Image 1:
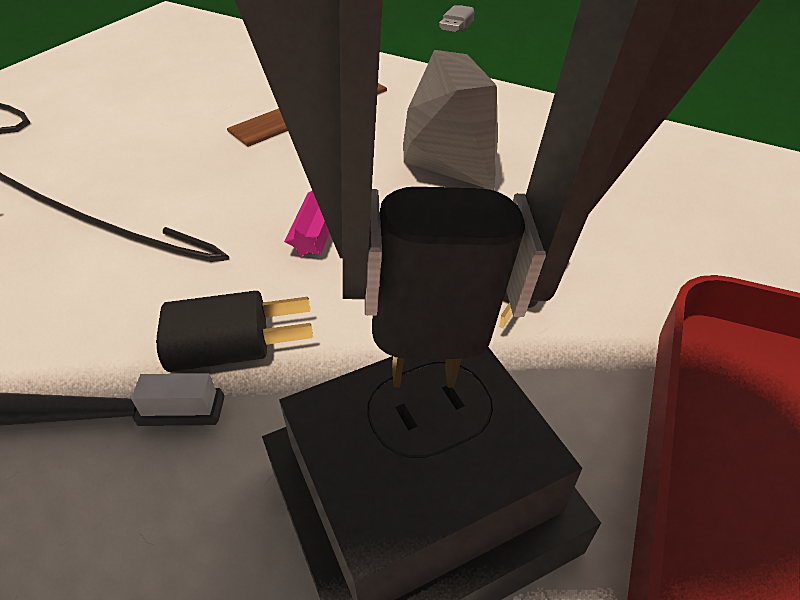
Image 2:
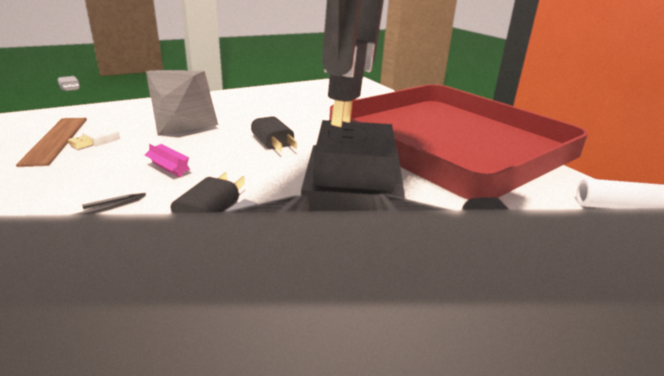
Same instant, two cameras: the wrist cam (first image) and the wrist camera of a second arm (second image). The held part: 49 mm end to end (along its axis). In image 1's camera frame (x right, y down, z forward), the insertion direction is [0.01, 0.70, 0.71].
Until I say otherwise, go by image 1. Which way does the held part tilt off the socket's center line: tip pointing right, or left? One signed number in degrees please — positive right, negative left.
-5.3
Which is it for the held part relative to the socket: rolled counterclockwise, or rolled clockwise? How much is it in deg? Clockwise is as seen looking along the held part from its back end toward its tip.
Clockwise, 22.4 degrees
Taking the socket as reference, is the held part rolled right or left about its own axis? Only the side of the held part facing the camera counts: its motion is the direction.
Left
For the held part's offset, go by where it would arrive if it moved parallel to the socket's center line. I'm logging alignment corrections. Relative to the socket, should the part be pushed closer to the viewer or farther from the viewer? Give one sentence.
It should be pushed closer to the viewer.
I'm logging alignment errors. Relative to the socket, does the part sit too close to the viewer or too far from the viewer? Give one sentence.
It sits too far from the viewer.
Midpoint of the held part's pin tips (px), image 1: [422, 377]
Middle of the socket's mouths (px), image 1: [429, 406]
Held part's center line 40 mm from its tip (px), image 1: [445, 251]
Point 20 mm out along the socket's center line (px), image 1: [432, 353]
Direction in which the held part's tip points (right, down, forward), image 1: [-0.08, 0.69, 0.72]
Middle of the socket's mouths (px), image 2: [347, 133]
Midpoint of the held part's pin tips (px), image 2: [341, 123]
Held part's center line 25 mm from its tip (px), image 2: [345, 83]
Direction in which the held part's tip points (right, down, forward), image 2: [-0.11, 0.91, 0.40]
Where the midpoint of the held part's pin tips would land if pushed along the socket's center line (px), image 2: [340, 132]
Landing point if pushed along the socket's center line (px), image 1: [422, 392]
